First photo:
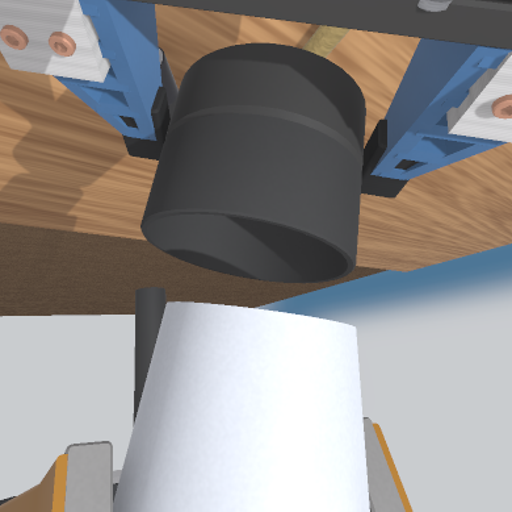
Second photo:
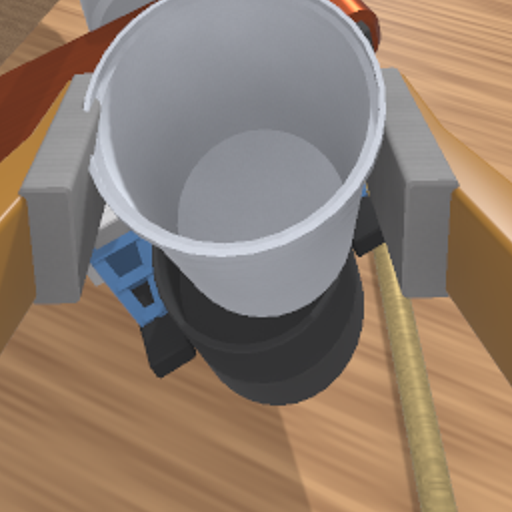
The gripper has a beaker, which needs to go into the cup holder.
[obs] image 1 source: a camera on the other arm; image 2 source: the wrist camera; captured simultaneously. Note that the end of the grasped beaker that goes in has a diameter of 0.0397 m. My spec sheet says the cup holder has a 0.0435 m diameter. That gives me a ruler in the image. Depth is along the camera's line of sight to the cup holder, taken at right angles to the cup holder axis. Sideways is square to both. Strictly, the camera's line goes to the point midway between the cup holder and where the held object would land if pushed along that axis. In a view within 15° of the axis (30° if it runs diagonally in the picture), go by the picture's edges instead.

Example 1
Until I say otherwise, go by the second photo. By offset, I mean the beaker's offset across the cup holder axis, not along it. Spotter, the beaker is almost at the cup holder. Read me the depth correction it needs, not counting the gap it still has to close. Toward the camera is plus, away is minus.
-3.5 mm
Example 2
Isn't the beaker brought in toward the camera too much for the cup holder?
Yes
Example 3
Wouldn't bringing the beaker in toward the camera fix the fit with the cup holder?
No
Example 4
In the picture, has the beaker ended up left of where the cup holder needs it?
No
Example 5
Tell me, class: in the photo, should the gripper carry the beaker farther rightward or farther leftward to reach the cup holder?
It should carry it farther leftward.
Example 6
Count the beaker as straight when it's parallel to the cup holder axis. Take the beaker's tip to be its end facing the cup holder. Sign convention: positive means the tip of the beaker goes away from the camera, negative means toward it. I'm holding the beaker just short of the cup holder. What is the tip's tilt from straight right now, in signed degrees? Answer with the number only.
4
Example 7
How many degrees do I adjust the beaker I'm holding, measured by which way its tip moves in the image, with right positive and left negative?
4°
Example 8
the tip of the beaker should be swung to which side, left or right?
right
